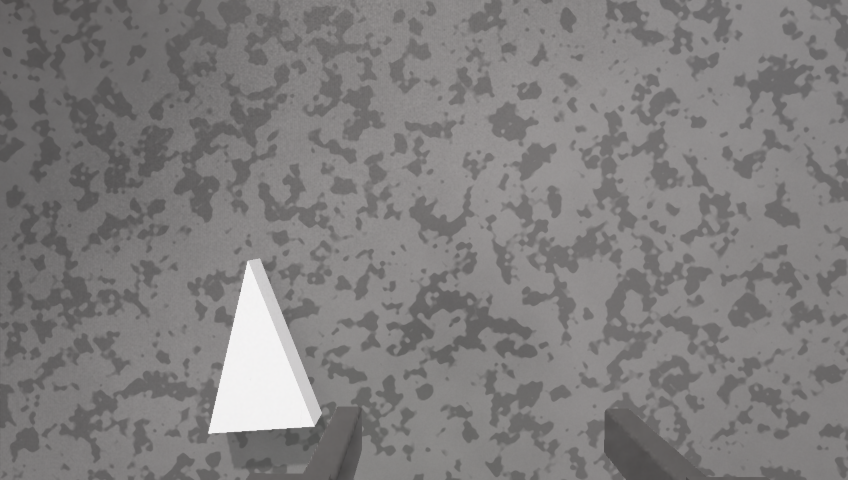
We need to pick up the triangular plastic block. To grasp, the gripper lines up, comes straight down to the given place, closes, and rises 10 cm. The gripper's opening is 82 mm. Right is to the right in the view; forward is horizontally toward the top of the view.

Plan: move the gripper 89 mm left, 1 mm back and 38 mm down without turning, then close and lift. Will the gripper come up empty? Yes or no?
No

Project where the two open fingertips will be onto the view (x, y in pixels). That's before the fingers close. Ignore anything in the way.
(171, 388) and (360, 389)

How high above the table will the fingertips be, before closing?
6 mm

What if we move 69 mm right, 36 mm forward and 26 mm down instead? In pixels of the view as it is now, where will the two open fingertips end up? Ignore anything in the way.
(544, 309) and (748, 310)

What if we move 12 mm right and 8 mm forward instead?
(398, 405) and (638, 406)

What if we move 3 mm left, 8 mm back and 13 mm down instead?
(360, 431) and (579, 433)

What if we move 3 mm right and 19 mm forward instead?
(371, 373) and (612, 374)

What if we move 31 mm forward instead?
(362, 338) and (603, 339)

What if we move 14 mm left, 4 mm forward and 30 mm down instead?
(340, 384) and (538, 385)
